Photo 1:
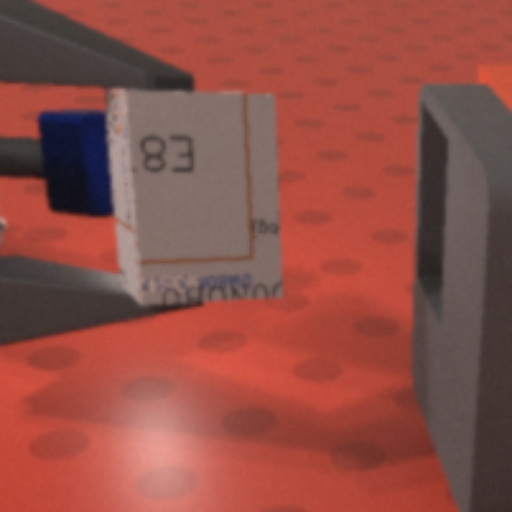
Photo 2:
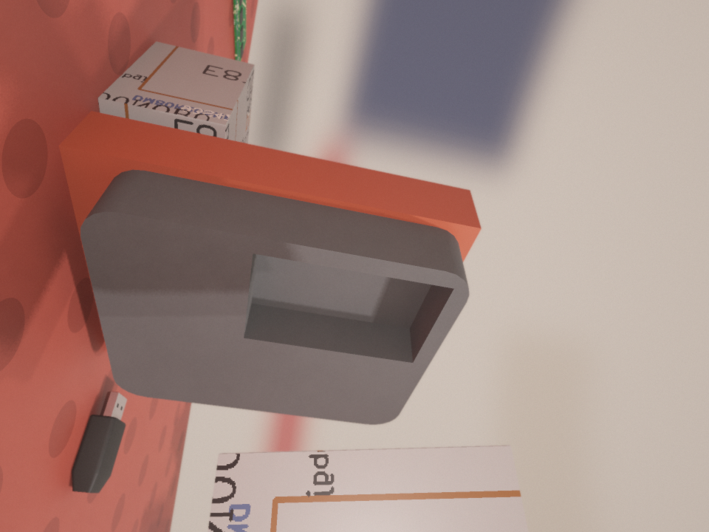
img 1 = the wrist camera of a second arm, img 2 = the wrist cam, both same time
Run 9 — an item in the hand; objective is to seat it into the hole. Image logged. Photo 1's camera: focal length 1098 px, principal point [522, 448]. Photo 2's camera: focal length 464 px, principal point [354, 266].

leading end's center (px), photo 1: [262, 193]
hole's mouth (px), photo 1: [431, 214]
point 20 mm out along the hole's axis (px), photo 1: [357, 216]
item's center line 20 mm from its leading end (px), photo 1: [184, 194]
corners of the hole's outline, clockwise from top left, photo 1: [421, 100], [448, 139], [440, 327], [417, 276]
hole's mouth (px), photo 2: [342, 314]
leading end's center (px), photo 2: [365, 468]
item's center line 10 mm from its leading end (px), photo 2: [366, 526]
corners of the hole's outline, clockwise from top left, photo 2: [252, 253], [454, 288], [412, 362], [243, 338]
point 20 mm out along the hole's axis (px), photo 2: [340, 377]
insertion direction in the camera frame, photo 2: [0.01, -0.69, 0.72]
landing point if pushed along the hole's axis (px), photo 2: [364, 302]
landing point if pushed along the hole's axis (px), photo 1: [427, 189]
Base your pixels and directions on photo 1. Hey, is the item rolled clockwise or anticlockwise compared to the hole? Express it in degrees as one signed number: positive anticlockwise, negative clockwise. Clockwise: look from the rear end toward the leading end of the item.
15
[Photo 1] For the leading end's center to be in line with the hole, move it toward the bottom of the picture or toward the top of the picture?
down
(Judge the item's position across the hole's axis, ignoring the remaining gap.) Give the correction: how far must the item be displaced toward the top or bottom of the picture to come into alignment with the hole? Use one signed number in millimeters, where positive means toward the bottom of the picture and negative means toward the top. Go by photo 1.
+6.5 mm
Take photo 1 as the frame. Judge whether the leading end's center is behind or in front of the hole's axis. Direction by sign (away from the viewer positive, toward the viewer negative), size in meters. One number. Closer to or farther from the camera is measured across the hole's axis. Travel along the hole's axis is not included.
0.0042
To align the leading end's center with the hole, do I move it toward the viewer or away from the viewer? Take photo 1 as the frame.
toward
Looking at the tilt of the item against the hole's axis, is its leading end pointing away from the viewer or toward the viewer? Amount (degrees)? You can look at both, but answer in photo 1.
12° away
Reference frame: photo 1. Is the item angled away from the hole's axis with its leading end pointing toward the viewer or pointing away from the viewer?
away
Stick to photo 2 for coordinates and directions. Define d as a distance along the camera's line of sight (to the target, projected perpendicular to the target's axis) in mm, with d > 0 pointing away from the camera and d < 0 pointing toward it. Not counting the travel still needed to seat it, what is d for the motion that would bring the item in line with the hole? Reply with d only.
5.1
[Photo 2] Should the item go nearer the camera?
No
